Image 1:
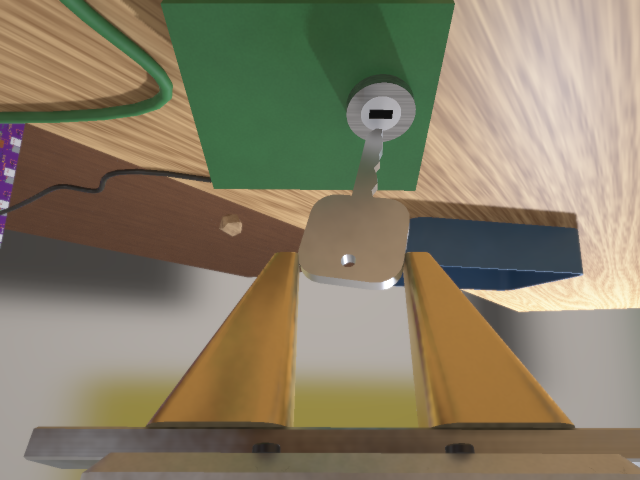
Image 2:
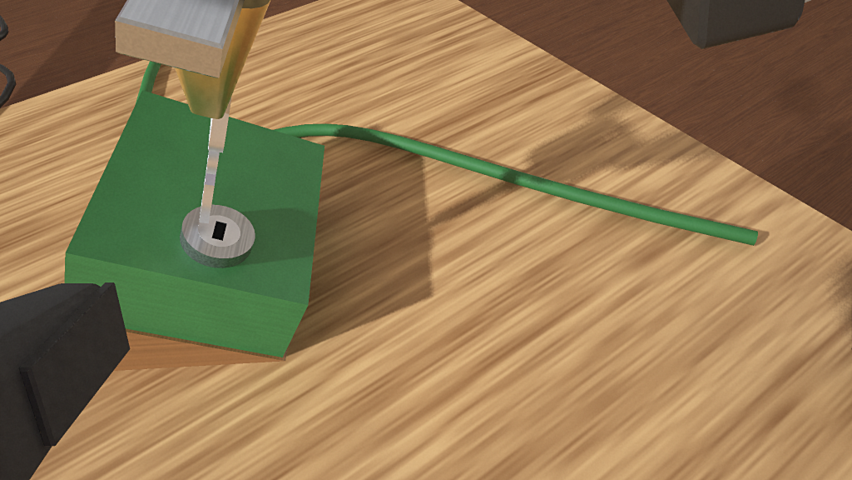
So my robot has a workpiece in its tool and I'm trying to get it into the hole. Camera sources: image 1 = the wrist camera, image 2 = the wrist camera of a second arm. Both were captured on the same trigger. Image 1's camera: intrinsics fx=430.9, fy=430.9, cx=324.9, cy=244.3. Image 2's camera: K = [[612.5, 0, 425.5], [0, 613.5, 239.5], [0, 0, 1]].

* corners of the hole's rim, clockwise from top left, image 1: [369, 109], [393, 109], [392, 118], [368, 118]
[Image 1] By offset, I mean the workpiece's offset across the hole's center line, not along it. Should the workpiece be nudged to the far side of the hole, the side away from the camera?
No
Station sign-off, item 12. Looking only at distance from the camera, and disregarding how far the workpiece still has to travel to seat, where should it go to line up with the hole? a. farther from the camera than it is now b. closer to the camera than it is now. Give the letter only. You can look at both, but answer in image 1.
b
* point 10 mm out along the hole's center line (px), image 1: [382, 133]
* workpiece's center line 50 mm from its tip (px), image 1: [350, 257]
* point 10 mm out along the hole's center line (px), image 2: [225, 209]
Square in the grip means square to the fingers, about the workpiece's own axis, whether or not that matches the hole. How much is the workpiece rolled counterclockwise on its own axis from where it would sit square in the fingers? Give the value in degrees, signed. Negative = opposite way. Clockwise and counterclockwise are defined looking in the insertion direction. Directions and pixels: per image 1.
7
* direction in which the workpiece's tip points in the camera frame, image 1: [0.22, -0.81, 0.55]
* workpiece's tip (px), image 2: [204, 221]
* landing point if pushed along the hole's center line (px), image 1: [378, 127]
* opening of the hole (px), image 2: [219, 230]
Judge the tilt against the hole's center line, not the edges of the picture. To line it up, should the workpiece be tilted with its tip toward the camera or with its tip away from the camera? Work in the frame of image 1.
Tilt it 3° with its tip away from the camera.
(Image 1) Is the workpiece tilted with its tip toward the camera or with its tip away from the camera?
It's tilted 3° with its tip toward the camera.
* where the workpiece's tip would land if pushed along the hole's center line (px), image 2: [202, 226]
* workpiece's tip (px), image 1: [379, 132]
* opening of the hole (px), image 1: [380, 114]
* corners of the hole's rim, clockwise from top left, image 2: [216, 220], [227, 223], [222, 240], [211, 238]
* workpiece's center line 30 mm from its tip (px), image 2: [216, 136]
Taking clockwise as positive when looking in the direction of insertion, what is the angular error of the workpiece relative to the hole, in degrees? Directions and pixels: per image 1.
-6°
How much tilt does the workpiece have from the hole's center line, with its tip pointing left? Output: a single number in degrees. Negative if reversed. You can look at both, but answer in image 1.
-12
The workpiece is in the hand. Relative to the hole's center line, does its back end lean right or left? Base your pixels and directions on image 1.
left
